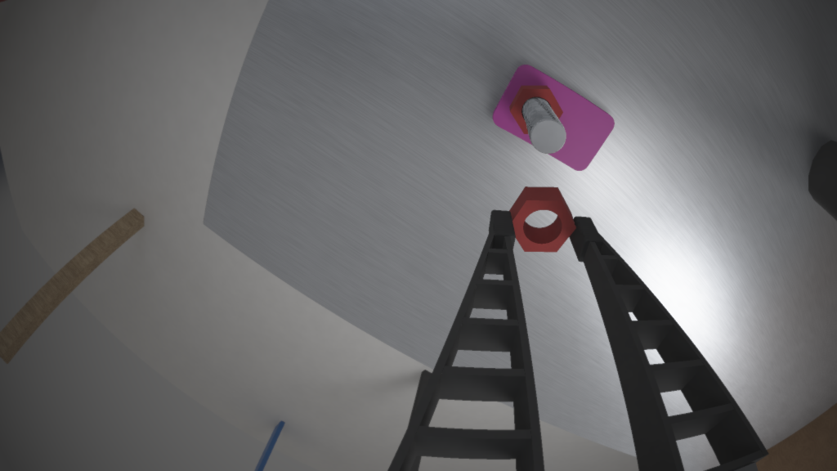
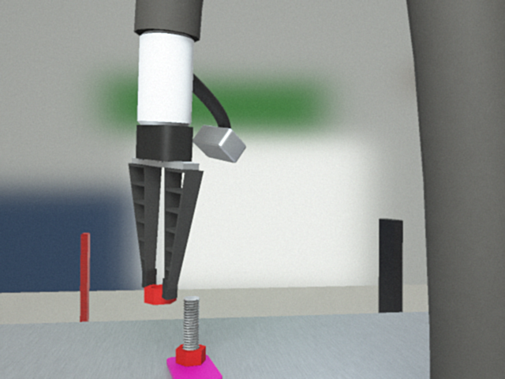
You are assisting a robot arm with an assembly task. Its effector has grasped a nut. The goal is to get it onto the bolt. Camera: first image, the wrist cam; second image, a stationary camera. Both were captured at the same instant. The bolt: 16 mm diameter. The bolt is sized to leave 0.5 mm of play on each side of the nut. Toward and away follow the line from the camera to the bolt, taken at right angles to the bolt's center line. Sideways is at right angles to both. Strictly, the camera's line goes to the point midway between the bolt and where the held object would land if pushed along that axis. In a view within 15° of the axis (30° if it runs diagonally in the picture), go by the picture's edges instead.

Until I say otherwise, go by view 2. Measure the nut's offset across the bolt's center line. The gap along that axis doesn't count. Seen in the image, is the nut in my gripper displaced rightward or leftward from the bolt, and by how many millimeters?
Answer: Leftward, 28.8 mm

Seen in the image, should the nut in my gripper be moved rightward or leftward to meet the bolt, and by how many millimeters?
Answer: Rightward, 28.8 mm

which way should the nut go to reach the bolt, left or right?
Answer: right

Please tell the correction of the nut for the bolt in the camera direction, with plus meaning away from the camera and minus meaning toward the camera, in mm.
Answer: +20.5 mm

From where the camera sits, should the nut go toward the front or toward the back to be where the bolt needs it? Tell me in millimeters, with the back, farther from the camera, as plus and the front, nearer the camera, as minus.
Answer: +20.5 mm
